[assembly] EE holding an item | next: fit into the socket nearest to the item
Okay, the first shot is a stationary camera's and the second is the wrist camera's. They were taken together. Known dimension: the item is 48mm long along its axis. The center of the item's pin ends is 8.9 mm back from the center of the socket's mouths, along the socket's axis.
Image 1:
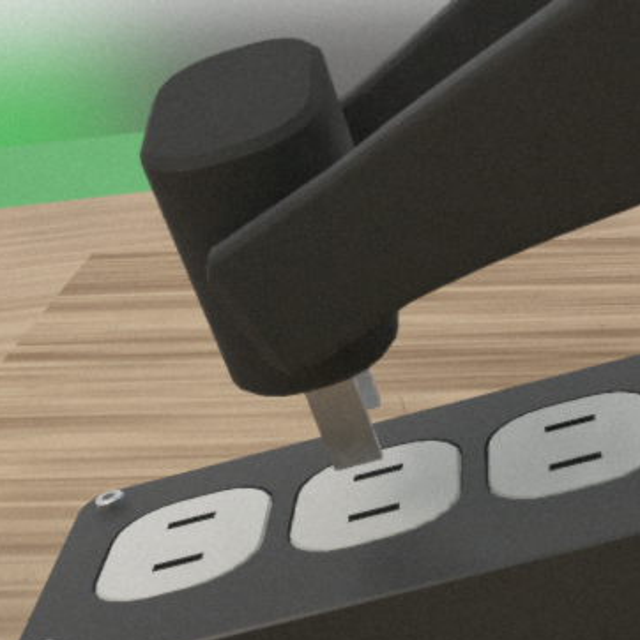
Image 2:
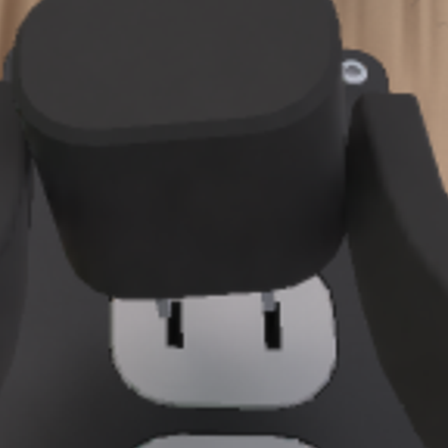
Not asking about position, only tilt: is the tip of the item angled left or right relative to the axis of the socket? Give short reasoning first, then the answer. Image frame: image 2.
Tip at [216, 293]
30 mm back along its center line: [192, 153]
If it were straight, that would be at [244, 152]
The difference has a component of 50.4 px left
At about 9.42 px/mm, that's 50.4 / 9.42 = 5.4 mm
Its rear end leans asin(5.4 / 30) = 10° that way, so its tip points right
Final answer: right

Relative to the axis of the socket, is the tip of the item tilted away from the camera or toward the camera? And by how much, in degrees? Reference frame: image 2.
away, 2 degrees

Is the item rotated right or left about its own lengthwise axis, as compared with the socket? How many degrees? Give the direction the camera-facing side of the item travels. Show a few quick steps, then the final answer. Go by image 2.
Across its tip, its midline runs from [159, 297] to [274, 289]
Matched to the socket, that would run from [159, 297] to [274, 289]
So it's rolled about 0°
Final answer: 0 degrees

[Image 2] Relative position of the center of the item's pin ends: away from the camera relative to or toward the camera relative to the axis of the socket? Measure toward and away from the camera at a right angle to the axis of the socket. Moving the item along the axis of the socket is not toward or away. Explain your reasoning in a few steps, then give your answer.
Image 2: tip at [216, 293], socket at [223, 324]
Image 1: tip at [359, 436], socket at [376, 492]
Let g be the gap along the axis, d the offset away from image 2's camera, and s the offset to the right in image 2
s ≈ -1.6 mm
In image 2 it looks 3.6 mm out along the axis: 0.49 g + 0.87 d + 0.01 s = 3.6
In image 1 it looks 7.5 mm out along the axis: 0.92 g + 0.14 d + 0.36 s = 7.5
Solving: g = 8.9 mm, d = -0.9 mm
Final answer: toward
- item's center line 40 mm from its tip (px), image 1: [255, 161]
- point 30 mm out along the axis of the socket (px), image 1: [306, 283]
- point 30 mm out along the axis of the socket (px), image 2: [250, 195]
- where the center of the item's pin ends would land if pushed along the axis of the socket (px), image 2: [209, 328]
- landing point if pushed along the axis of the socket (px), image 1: [379, 496]
